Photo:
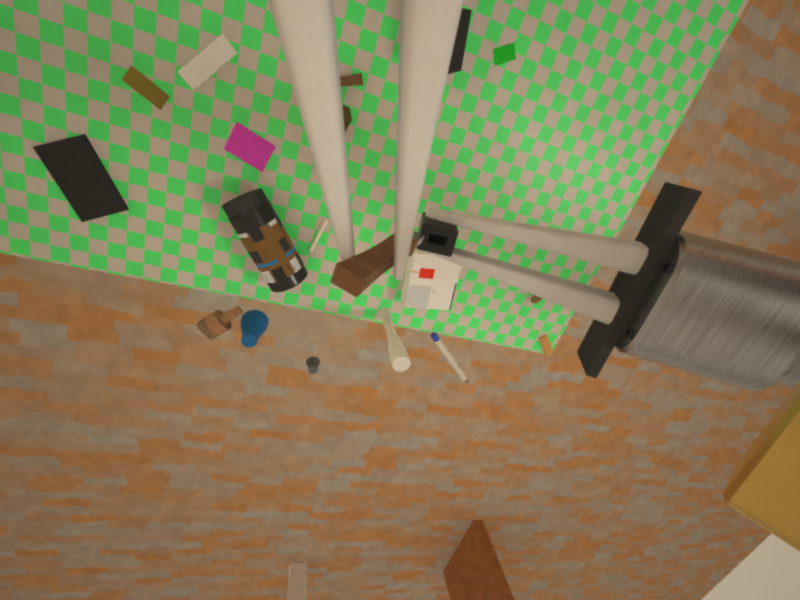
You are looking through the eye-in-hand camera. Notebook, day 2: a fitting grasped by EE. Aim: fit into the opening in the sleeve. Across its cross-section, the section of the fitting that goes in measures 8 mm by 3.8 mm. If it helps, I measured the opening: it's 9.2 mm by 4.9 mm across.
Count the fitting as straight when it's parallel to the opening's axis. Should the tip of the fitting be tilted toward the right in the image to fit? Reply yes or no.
no
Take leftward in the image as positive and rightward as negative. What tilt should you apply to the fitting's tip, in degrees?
18°
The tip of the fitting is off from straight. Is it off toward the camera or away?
away
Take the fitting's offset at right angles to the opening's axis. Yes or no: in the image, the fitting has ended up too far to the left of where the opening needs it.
Yes
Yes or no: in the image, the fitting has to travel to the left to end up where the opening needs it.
No
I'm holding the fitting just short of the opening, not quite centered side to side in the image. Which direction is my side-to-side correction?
Rightward.
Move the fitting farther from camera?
Yes
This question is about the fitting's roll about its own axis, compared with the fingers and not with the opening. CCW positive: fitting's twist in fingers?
-23°
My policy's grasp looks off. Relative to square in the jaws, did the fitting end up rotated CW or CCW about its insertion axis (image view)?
CW
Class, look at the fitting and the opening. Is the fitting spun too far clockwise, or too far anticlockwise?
clockwise
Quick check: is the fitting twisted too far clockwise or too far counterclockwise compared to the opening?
clockwise
